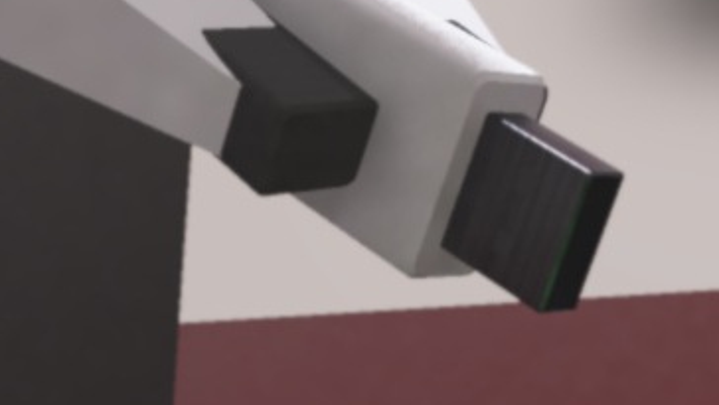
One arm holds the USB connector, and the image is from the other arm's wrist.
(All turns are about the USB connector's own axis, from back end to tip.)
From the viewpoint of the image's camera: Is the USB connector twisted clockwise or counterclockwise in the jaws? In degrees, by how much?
7° clockwise
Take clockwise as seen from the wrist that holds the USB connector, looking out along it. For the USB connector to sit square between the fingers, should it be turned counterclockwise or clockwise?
Clockwise
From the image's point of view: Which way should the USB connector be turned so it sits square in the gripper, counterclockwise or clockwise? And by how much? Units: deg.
7° counterclockwise
